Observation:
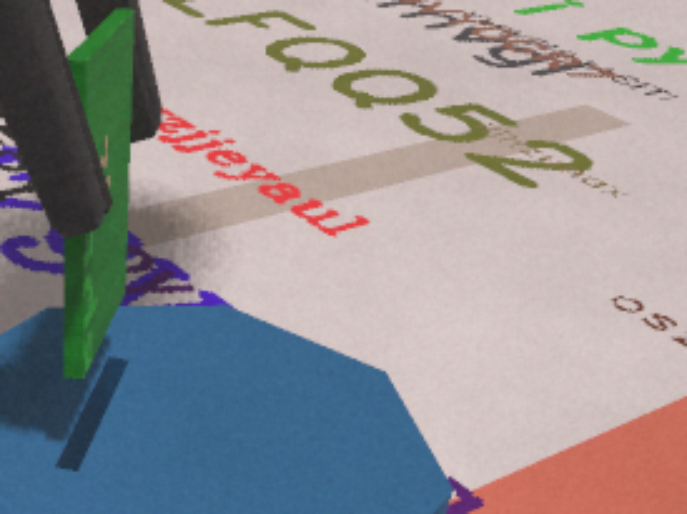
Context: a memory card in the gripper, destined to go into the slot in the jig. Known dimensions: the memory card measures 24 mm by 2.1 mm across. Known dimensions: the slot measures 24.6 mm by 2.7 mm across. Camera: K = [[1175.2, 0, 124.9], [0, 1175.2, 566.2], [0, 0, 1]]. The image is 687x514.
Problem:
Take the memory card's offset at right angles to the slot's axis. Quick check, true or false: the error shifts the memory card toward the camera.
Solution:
False
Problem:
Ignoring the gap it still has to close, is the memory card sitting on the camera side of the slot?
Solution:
No
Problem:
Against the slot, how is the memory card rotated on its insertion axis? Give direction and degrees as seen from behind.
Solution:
Anticlockwise 2.6°
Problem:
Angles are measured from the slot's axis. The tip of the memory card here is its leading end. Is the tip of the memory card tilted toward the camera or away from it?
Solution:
toward
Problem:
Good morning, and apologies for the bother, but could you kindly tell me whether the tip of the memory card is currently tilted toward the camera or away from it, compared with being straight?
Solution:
Toward
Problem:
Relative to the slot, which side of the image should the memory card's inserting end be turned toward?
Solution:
Left
